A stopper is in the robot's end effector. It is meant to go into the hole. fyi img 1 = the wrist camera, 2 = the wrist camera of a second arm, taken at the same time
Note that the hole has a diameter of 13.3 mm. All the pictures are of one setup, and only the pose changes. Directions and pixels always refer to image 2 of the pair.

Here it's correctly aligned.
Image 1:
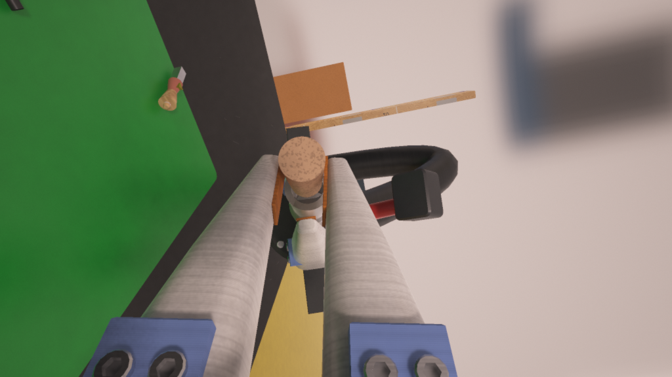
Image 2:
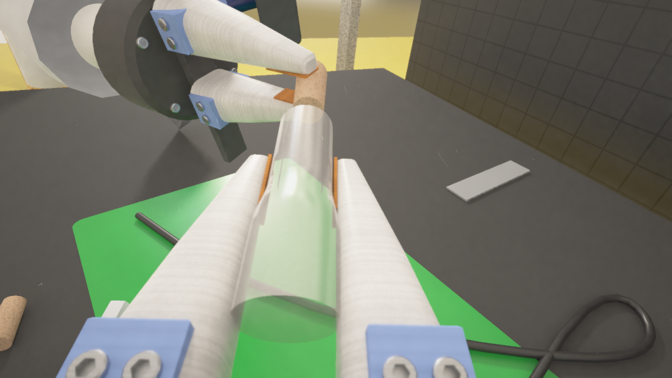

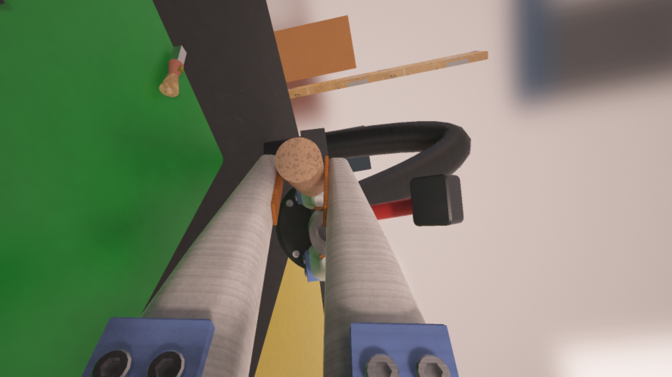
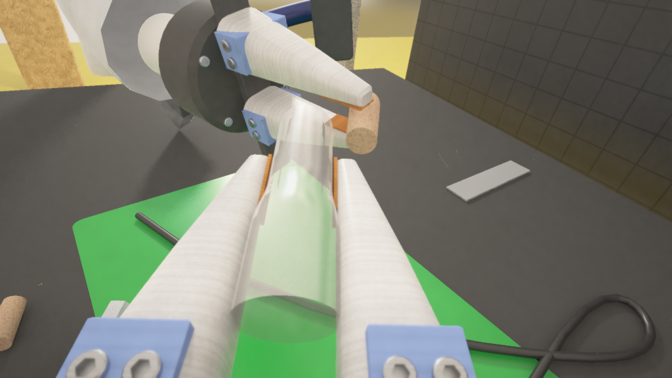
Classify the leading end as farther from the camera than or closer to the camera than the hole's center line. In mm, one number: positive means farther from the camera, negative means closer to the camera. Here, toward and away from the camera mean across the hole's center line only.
7.3
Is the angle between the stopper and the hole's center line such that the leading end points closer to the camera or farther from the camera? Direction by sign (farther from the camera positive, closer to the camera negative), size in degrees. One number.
-5
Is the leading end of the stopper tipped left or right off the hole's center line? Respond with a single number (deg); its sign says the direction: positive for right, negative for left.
-7
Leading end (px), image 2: (361, 141)

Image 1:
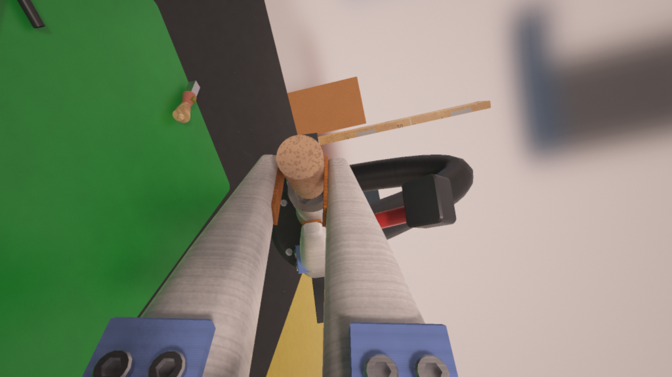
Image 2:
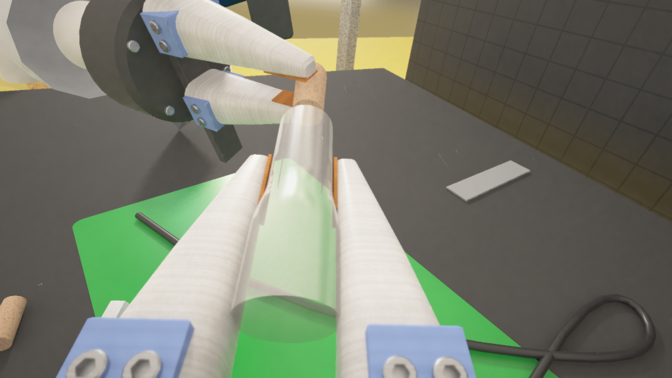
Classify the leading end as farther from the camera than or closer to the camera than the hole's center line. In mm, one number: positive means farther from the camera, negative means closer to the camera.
0.0
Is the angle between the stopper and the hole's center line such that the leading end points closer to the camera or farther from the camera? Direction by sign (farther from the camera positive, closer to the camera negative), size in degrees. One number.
0
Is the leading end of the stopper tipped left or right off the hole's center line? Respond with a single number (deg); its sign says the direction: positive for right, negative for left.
0
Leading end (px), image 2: (307, 113)
